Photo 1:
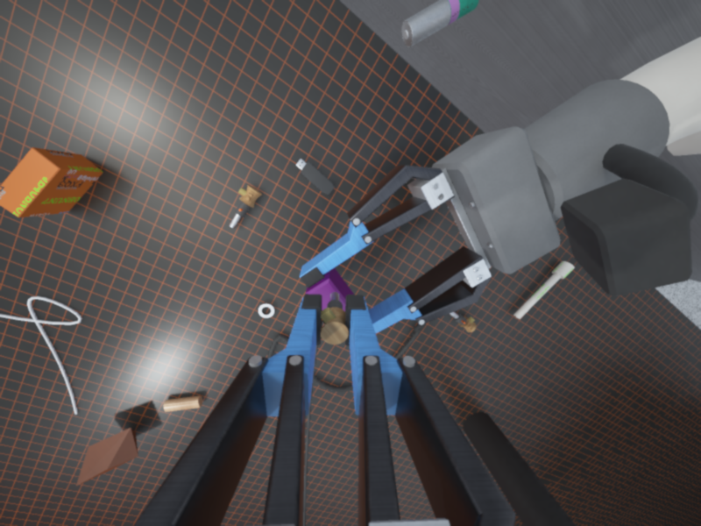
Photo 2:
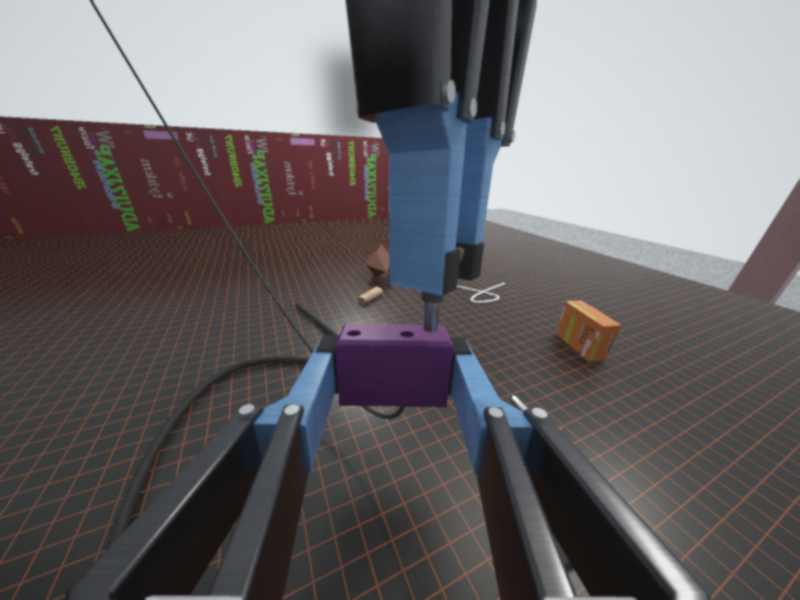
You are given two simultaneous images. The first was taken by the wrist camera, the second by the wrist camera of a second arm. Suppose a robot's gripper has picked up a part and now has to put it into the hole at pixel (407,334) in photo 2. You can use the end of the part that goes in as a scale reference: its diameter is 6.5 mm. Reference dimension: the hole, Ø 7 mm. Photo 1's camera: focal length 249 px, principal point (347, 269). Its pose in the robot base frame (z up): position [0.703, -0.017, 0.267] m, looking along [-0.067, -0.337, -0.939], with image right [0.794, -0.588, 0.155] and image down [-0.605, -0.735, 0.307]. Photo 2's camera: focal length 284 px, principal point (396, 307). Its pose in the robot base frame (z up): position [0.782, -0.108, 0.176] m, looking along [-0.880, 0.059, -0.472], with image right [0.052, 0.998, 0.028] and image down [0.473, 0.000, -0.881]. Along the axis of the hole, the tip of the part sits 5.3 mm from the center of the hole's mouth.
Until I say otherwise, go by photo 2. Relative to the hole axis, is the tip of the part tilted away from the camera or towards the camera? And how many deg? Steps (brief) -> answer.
If it were straight, the part would be seen about 65° from end-on
It's seen about 65° from end-on
Its tail end leans 65 - 65 = 0°
=> 0°
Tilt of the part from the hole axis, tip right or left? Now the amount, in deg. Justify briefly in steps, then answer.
Tip at (430, 329)
10 mm back along its center line: (431, 309)
If it were straight, that would be at (431, 309)
The difference has a component of 0.0 px right
At about 2.26 px/mm, that's 0.0 / 2.26 = 0.0 mm
Its tail end leans asin(0.0 / 10) = 0° that way
=> 0°
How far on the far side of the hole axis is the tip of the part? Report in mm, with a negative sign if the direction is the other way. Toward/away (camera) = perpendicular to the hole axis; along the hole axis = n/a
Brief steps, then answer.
Photo 2: tip at (430, 329), hole at (407, 334)
Photo 1: tip at (334, 295), hole at (335, 306)
Let g be the gap along the axis, d the offset away from photo 2's camera, and s the offset to the right in photo 2
s ≈ 10.7 mm
In photo 2 it looks 2.4 mm out along the axis: 0.9 g + 0.44 d - 0.02 s = 2.4
In photo 1 it looks -0.7 mm across the axis (right is positive): -0.88 d - 0.47 s = -0.7
Solving: g = 5.3 mm, d = -4.9 mm
=> -4.9
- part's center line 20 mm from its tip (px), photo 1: (334, 310)
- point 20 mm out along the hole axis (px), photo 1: (335, 321)
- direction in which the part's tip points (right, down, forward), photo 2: [-0.02, 0.94, 0.35]
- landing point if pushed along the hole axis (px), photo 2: (429, 340)
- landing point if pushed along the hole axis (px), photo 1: (334, 292)
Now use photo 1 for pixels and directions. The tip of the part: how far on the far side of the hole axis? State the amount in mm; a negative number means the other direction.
-11.8
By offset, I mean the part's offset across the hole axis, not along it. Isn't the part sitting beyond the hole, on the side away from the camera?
No
